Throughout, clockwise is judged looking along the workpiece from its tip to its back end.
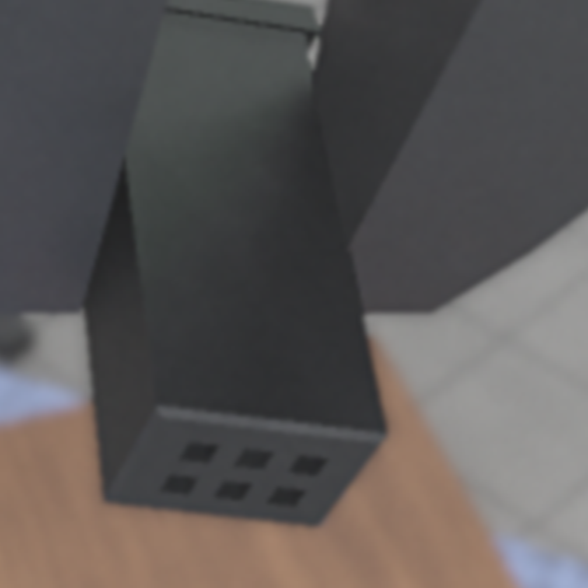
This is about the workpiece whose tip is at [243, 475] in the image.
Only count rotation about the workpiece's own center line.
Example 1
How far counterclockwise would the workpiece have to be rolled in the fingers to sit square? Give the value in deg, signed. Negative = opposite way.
+11
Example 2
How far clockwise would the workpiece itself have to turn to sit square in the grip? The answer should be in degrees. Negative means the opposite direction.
-11
